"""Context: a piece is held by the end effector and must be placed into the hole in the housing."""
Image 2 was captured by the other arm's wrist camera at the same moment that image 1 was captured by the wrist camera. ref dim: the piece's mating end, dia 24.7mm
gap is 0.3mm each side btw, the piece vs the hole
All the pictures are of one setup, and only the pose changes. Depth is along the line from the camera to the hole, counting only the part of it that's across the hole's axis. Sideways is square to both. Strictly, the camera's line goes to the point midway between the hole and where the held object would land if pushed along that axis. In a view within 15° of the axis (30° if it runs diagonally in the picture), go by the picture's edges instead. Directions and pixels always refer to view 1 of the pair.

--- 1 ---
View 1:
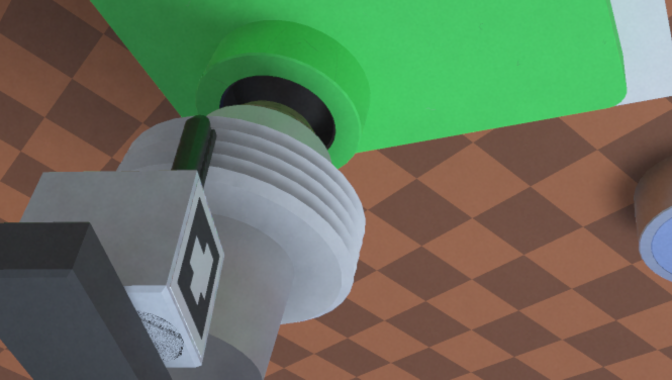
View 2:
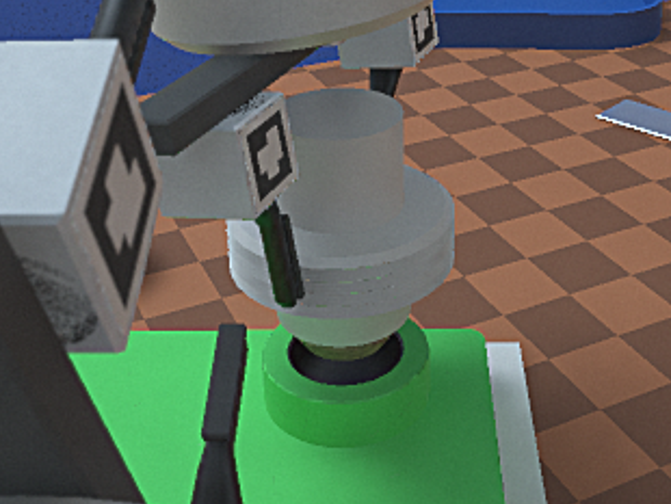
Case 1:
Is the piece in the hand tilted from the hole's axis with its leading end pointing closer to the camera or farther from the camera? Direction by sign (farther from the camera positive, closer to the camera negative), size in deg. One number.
0
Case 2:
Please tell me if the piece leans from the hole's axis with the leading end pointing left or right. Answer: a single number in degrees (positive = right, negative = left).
0
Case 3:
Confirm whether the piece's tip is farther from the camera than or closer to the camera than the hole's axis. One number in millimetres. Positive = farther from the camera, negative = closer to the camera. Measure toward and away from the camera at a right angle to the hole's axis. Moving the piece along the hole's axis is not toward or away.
0.0
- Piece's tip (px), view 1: (272, 132)
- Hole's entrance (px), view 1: (277, 121)
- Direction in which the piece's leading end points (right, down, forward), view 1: [0.17, -0.70, 0.69]
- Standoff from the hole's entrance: 3.6 mm

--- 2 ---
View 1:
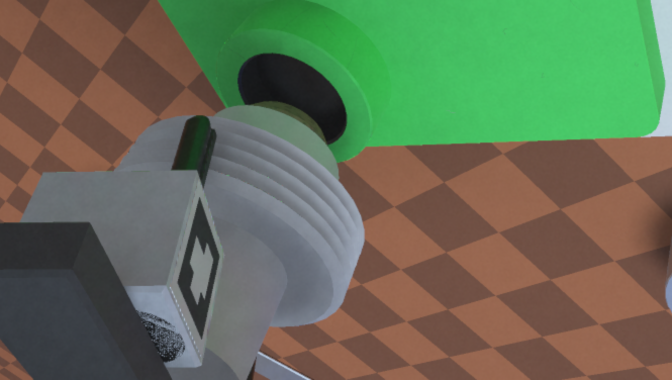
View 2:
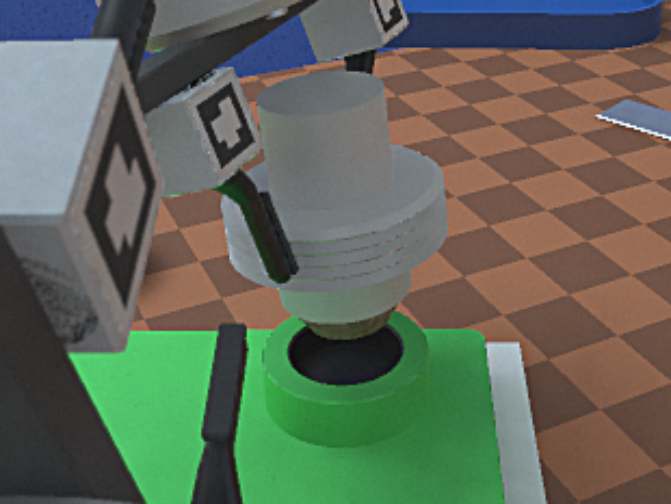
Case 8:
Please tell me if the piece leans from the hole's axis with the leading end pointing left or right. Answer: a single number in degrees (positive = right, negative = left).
-5
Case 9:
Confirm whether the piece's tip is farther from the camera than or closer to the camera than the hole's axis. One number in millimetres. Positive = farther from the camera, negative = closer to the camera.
3.1
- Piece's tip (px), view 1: (284, 133)
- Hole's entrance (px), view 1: (291, 102)
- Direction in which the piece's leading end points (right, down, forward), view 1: [0.28, -0.69, 0.67]
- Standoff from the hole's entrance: 5.8 mm
